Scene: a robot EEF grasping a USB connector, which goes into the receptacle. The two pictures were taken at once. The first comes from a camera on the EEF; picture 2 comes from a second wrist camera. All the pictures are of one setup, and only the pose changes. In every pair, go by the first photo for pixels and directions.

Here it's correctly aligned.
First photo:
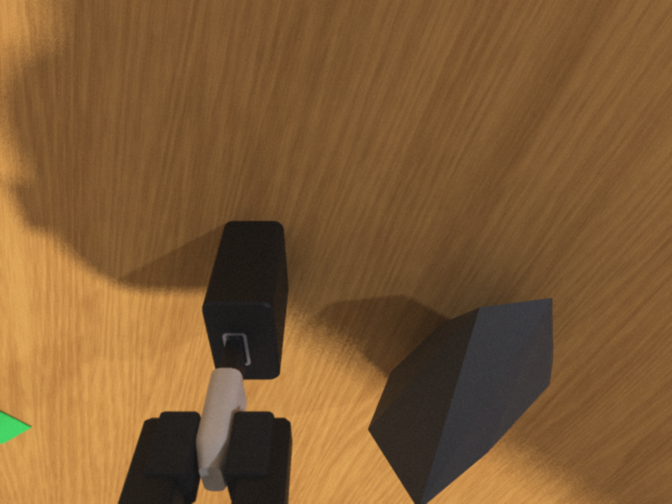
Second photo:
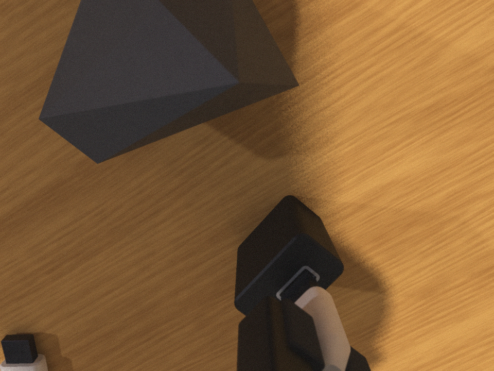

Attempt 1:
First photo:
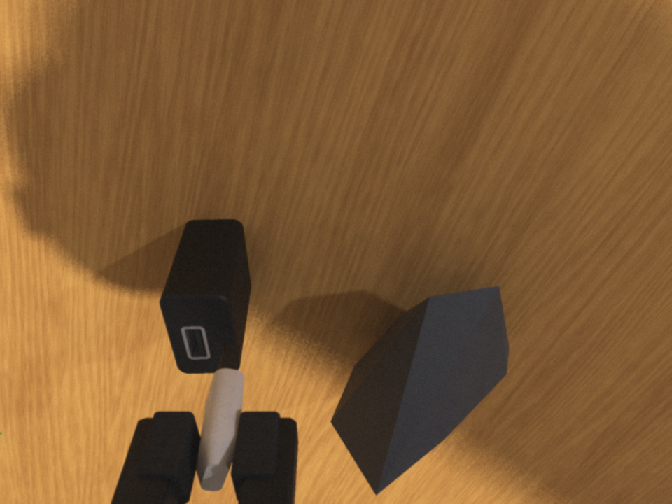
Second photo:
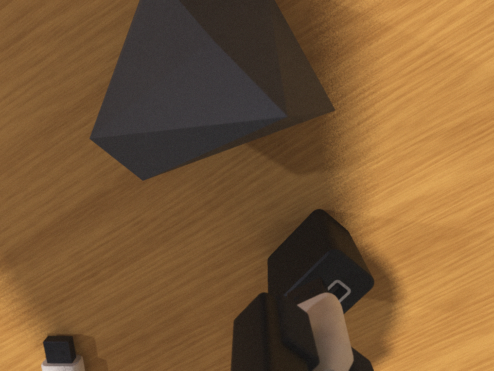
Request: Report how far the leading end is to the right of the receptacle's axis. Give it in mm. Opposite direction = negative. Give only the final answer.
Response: 10
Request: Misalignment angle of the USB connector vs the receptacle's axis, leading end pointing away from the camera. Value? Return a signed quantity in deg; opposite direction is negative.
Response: 3
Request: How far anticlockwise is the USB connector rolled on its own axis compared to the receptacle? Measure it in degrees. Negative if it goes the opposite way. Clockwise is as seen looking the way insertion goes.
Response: -18
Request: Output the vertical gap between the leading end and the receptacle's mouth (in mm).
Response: 6

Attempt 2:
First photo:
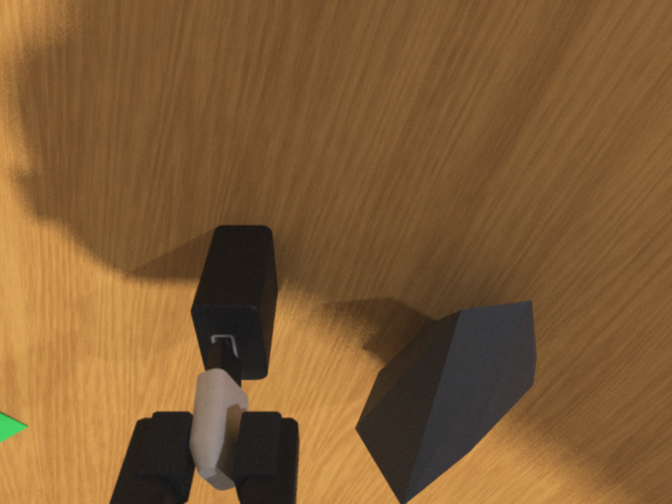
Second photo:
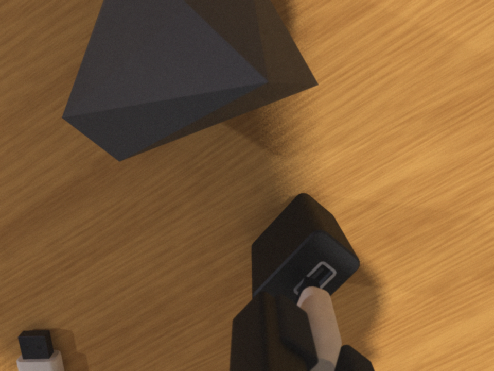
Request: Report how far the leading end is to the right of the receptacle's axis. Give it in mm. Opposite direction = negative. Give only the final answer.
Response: 0
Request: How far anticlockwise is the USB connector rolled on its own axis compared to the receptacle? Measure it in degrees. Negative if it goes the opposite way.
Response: 22
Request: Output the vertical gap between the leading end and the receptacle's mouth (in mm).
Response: 4

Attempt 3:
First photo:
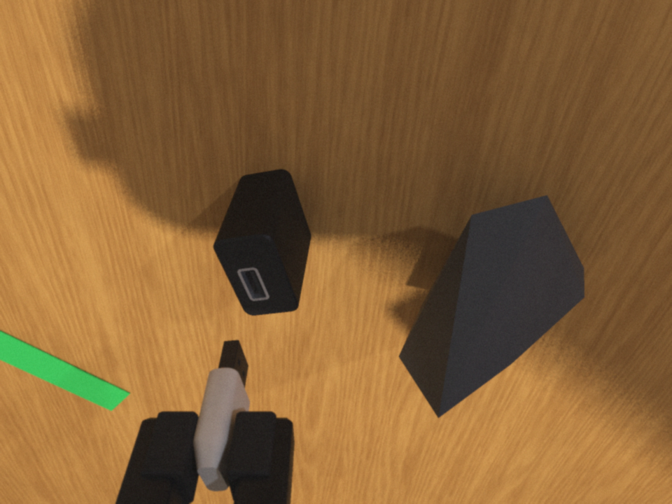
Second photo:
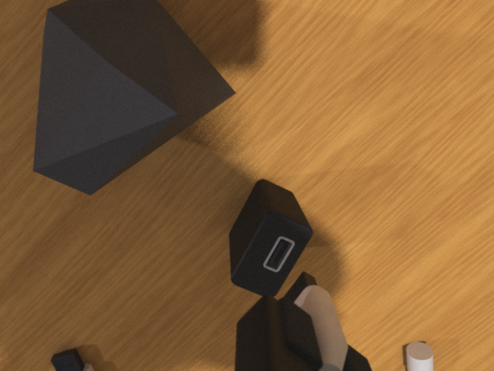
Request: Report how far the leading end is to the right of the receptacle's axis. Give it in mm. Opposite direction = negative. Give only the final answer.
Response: 1
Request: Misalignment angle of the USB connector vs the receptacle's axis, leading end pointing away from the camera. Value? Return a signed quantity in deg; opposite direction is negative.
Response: 2
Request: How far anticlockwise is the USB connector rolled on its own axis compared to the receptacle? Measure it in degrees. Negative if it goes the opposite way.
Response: -6
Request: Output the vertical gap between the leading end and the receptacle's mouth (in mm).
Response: 26
